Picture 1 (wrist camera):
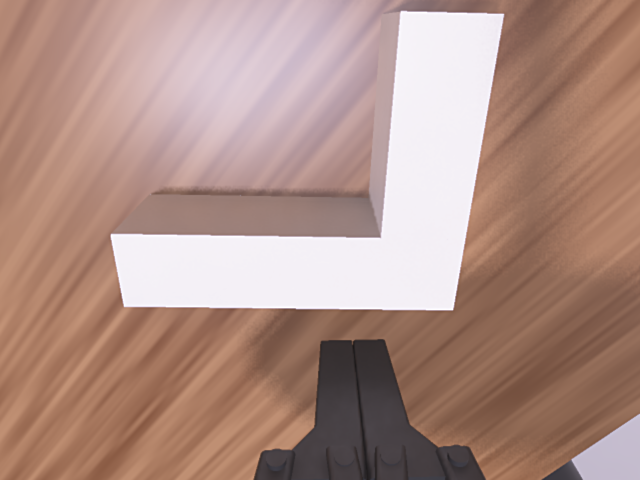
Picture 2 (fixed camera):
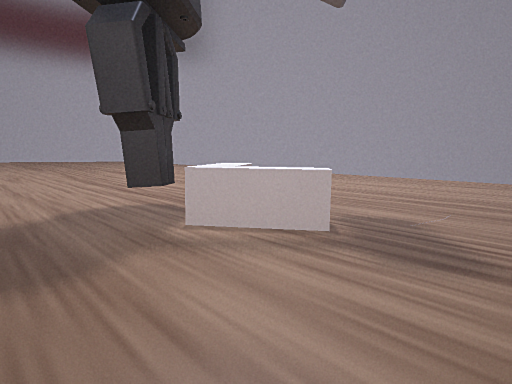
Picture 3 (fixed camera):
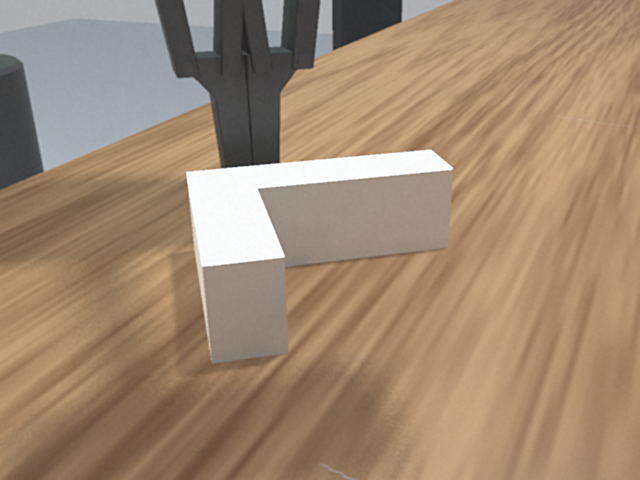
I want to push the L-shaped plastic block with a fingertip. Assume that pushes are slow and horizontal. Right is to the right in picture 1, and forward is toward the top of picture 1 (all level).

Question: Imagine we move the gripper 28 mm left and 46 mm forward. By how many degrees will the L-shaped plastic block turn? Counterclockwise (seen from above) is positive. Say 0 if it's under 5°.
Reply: -23

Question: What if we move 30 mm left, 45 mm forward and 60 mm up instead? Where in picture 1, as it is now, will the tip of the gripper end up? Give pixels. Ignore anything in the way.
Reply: (192, 394)

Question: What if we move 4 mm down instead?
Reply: (351, 355)

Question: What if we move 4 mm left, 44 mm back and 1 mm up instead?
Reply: (337, 465)

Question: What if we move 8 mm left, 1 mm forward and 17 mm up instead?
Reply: (328, 403)
